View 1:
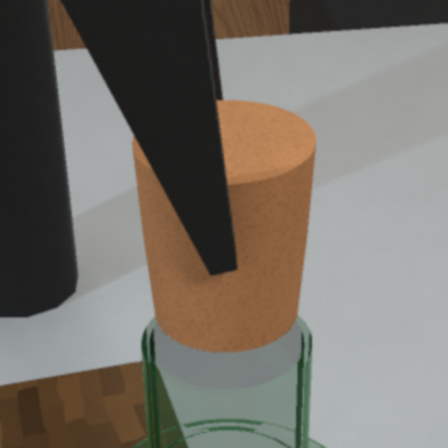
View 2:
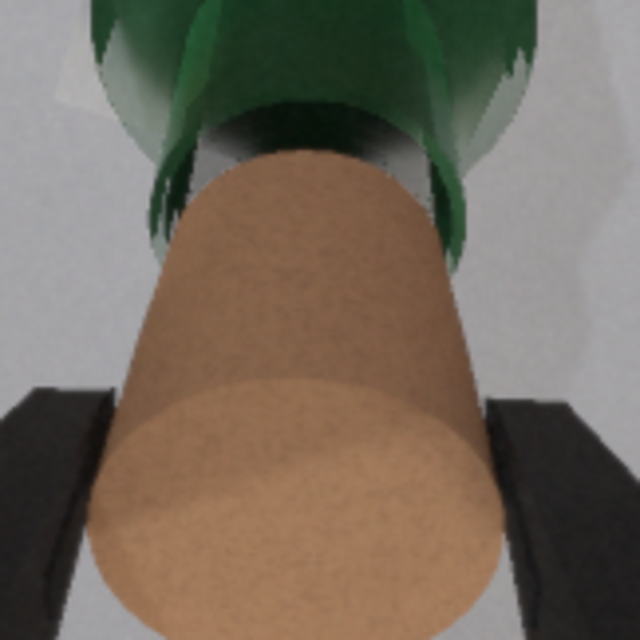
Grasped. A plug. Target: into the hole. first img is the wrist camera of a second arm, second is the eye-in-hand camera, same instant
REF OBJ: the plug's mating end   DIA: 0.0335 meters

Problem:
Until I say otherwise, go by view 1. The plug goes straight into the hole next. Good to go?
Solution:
Yes. It's lined up and straight, so slide it straight in.
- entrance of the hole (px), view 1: (226, 340)
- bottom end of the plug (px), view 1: (225, 309)
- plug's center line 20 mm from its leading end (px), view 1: (224, 228)
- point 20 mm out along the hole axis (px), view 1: (225, 263)
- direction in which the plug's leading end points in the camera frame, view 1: [0.05, 0.81, 0.58]
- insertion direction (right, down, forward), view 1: [0.05, 0.82, 0.58]
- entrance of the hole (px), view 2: (308, 229)
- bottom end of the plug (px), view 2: (306, 269)
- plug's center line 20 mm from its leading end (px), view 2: (302, 386)
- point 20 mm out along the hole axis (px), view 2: (304, 334)
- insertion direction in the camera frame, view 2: [0.00, -0.56, 0.83]
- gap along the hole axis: 8.3 mm
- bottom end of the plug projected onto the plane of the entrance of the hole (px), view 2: (308, 228)
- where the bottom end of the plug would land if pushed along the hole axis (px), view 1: (226, 340)
